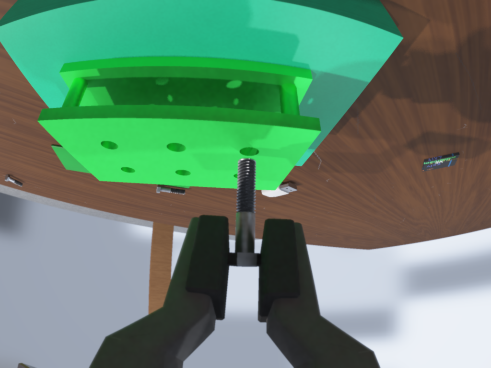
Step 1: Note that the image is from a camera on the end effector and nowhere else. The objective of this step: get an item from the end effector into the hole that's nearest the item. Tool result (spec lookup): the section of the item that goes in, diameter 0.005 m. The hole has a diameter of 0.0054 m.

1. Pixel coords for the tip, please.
(247, 161)
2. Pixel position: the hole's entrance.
(249, 151)
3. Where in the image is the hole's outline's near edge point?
(249, 147)
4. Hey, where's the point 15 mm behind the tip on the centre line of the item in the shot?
(245, 217)
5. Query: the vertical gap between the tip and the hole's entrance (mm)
3.1
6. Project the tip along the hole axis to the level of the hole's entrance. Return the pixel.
(247, 150)
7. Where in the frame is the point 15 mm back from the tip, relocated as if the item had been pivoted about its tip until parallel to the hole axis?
(246, 216)
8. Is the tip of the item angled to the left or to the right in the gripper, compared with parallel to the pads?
left
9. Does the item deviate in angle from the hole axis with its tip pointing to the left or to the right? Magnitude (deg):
1° right
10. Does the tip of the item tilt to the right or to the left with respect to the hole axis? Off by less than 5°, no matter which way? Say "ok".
ok
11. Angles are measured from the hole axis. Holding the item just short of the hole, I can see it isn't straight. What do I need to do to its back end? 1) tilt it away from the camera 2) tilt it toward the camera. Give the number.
2
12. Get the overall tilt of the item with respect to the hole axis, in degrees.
3
